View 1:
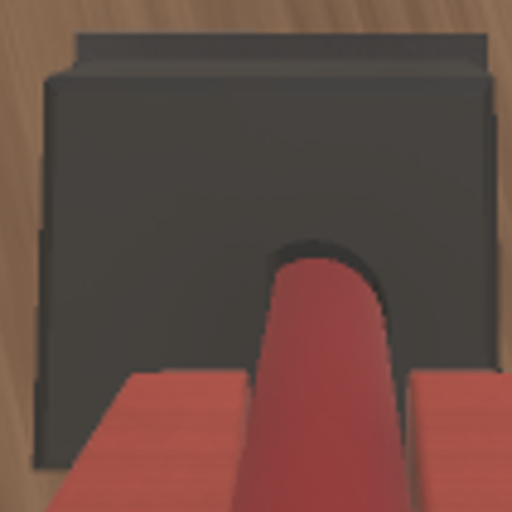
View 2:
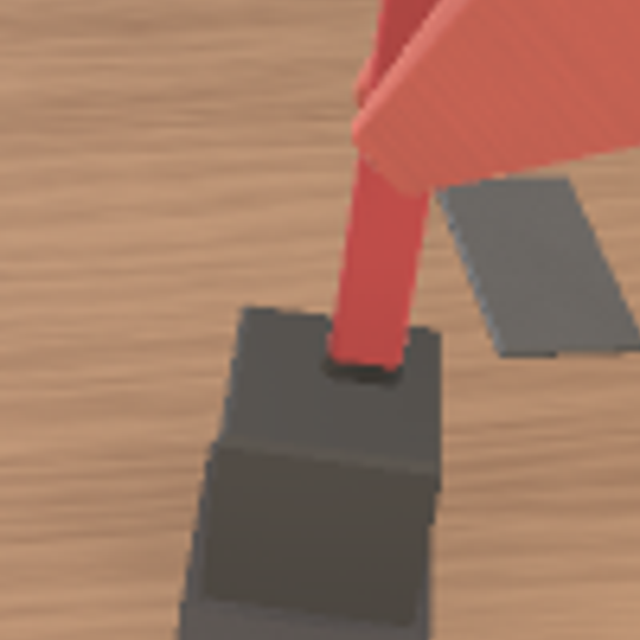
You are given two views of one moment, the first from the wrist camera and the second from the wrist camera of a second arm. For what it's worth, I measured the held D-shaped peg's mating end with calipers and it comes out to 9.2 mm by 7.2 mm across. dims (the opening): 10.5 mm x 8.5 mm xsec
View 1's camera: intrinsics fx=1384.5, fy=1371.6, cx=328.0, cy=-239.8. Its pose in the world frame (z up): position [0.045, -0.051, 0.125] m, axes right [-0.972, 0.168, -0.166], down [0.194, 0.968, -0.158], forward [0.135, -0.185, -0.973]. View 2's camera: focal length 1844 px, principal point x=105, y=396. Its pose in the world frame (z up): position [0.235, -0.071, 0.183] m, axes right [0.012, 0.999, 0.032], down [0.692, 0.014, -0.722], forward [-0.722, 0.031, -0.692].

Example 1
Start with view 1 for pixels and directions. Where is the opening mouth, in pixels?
x=312, y=318
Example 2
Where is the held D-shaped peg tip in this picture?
x=315, y=328
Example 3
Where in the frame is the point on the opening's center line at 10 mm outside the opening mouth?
x=310, y=357
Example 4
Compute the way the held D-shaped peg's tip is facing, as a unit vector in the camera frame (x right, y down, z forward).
[0.00, 0.16, 0.99]
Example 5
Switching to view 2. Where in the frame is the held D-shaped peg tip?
x=365, y=354
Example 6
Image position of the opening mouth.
x=361, y=368
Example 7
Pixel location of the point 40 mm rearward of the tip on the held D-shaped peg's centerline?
x=413, y=57
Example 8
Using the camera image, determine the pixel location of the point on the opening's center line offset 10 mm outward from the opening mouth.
x=373, y=300
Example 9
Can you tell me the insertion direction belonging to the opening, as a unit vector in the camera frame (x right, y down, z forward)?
[-0.06, 0.82, 0.56]
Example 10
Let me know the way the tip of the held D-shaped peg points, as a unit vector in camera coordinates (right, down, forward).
[-0.06, 0.82, 0.57]
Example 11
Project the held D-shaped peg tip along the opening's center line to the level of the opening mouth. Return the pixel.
x=363, y=368
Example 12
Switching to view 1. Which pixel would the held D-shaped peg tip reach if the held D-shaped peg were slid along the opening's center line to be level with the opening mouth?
x=315, y=320
